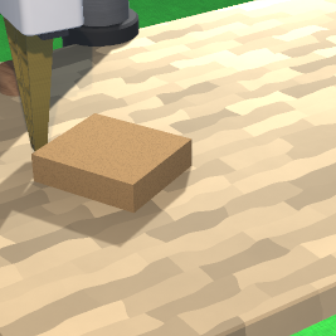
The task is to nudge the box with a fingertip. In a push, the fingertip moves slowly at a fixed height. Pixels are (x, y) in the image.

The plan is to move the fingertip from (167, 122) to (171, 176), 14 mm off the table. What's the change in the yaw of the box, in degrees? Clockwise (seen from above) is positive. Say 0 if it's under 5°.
38

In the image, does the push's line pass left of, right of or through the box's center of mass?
Right of it

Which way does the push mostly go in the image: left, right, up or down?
down
